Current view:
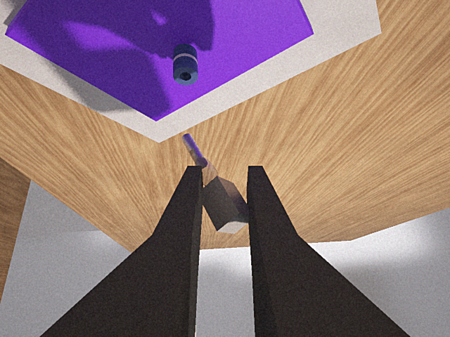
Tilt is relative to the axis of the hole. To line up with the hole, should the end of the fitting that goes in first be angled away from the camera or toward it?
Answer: toward
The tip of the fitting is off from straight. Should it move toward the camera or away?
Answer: toward
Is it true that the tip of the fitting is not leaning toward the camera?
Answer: Yes
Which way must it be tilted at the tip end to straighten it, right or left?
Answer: right
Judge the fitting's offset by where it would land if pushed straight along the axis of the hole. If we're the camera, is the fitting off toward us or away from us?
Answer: away from us
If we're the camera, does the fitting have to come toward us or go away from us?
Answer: toward us
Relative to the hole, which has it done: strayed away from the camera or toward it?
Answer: away
